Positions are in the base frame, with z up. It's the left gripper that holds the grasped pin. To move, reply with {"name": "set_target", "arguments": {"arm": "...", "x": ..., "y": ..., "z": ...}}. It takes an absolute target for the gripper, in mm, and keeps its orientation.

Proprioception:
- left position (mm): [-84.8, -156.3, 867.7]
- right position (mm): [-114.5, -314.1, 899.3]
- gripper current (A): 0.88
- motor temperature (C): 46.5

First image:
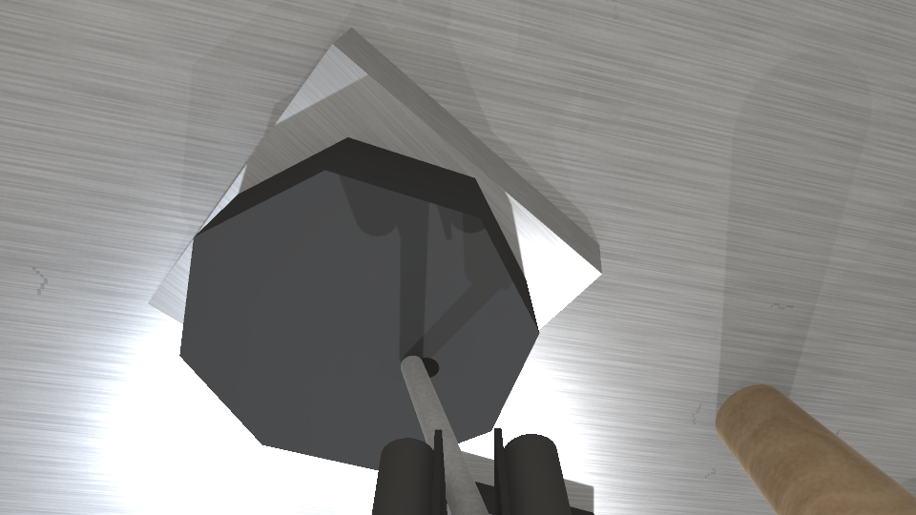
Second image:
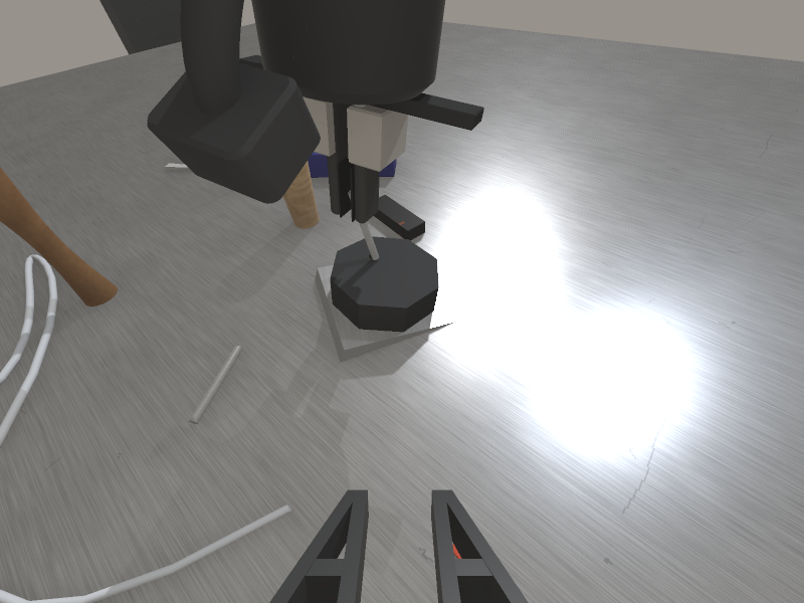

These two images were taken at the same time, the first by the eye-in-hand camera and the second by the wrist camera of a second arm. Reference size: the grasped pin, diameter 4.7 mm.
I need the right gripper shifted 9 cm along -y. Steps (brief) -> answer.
Now at [-114.5, -314.1, 899.3]
Move by [0.0, -90.0, 0.0]
x: -114.5 + 0.0 = -114.5
y: -314.1 - 90.0 = -404.1
z: 899.3 + 0.0 = 899.3
Final answer: {"name": "set_target", "arguments": {"arm": "right", "x": -114.5, "y": -404.1, "z": 899.3}}
